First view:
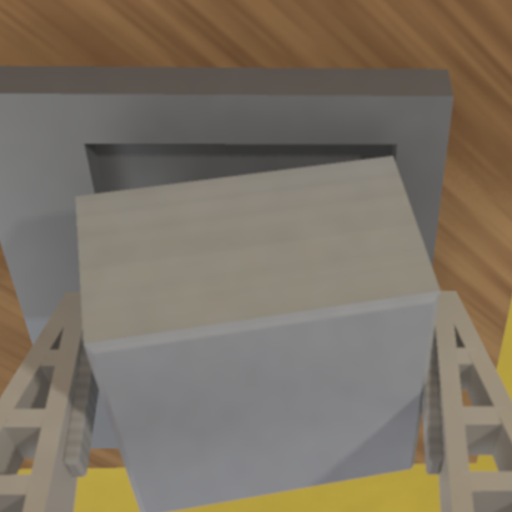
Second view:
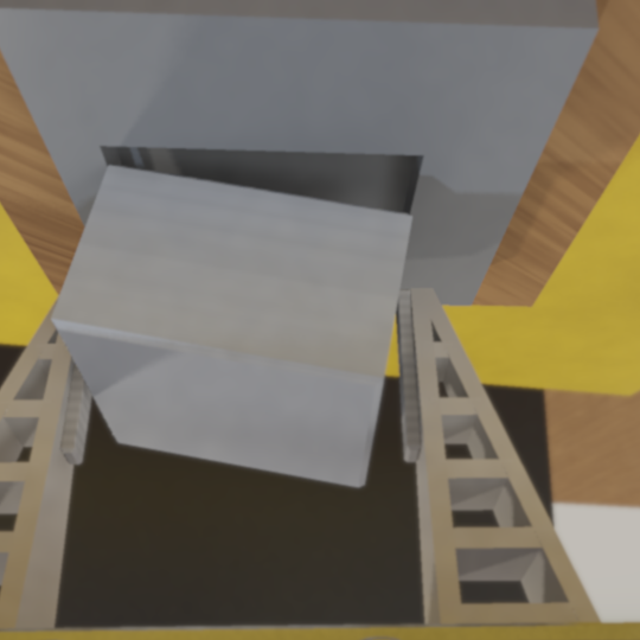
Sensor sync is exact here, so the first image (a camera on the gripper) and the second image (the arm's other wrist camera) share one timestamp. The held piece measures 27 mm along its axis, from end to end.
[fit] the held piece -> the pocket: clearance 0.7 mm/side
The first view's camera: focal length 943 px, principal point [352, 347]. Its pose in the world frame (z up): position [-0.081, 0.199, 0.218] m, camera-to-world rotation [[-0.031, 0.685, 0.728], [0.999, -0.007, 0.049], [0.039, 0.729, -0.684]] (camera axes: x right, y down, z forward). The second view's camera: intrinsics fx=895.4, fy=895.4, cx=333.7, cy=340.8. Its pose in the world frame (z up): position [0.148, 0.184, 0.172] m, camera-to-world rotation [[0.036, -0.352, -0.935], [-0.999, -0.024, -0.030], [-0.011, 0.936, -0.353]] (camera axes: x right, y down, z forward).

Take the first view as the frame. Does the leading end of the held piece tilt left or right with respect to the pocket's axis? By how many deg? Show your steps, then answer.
Leading end at [247, 276]
20 mm back along its center line: [267, 381]
If it were straight, that would be at [242, 373]
The difference has a component of 26.3 px right
At about 7.18 px/mm, that's 26.3 / 7.18 = 3.7 mm
Its rear end leans asin(3.7 / 20) = 11° that way, so its leading end points left
=> 11 deg left

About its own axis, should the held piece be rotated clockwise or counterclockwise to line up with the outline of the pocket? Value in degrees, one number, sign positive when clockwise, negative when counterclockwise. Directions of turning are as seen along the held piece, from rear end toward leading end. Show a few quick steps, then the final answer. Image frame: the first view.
Across its leading end, its midline runs from [111, 295] to [377, 257]
Matched to the pocket, that would run from [111, 293] to [377, 259]
So it's rolled about 1° counterclockwise
=> 1

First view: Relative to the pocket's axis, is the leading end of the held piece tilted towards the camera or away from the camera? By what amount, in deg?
5 deg towards

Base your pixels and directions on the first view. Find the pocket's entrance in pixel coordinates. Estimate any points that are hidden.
[249, 260]

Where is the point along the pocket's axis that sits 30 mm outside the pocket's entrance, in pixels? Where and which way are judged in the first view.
[241, 406]

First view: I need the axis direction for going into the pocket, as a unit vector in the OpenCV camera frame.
[-0.04, -0.73, 0.68]

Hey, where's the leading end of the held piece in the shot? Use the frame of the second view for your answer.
[266, 266]

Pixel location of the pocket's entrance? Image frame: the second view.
[267, 227]

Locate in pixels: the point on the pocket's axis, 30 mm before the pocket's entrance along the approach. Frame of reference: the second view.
[260, 407]

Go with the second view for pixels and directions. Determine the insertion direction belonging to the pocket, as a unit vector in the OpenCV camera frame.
[0.01, -0.94, 0.35]

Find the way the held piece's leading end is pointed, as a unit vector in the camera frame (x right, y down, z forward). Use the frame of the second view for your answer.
[0.18, -0.87, 0.45]

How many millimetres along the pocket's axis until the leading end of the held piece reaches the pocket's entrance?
5.9 mm

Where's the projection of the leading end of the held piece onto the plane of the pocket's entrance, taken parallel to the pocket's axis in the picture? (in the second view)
[268, 233]

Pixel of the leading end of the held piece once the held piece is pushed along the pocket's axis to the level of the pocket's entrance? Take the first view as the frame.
[248, 250]
